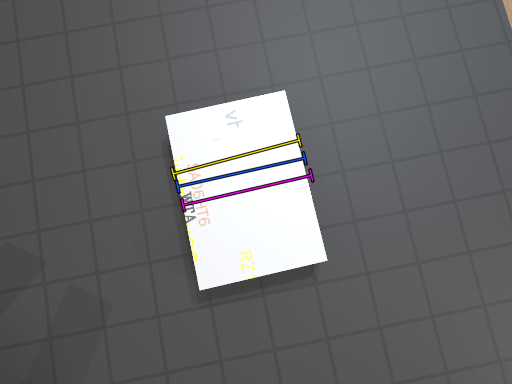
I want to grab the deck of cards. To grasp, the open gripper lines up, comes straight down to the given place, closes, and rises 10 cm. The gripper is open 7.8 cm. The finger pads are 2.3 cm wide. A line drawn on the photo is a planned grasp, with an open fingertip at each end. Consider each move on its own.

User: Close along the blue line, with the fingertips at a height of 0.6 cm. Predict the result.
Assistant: It's held firmly, and lifts cleanly.

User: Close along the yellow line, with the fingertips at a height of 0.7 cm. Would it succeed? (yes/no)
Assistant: yes

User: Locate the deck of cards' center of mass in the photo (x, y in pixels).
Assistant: (244, 188)
